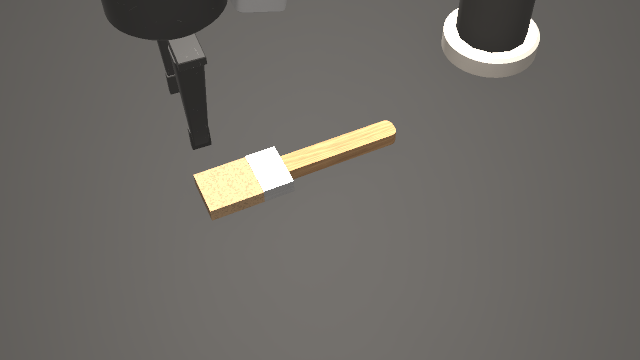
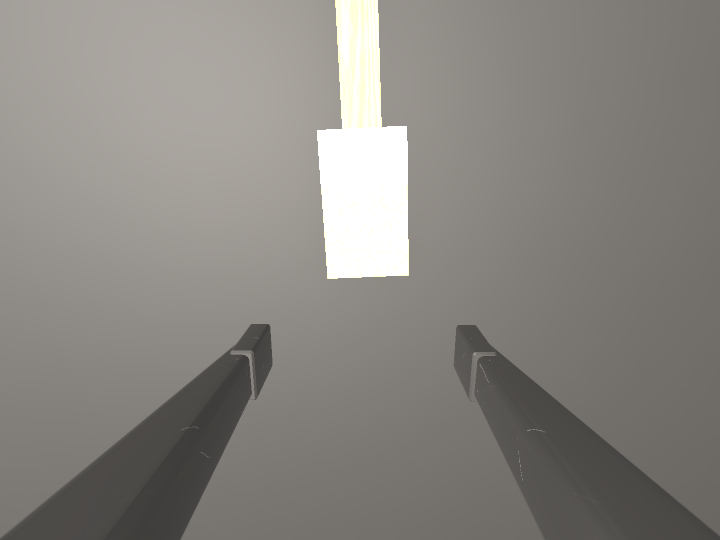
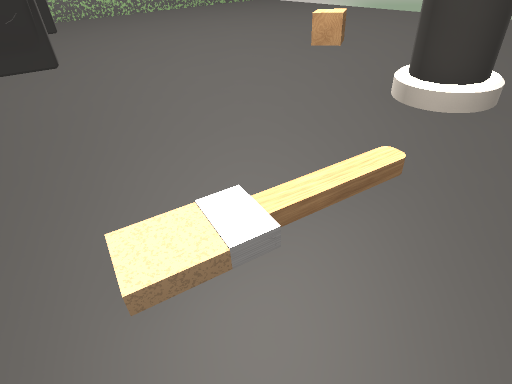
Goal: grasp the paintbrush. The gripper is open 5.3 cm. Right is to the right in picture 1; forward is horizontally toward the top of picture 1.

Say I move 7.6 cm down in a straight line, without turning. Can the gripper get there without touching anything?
Yes.
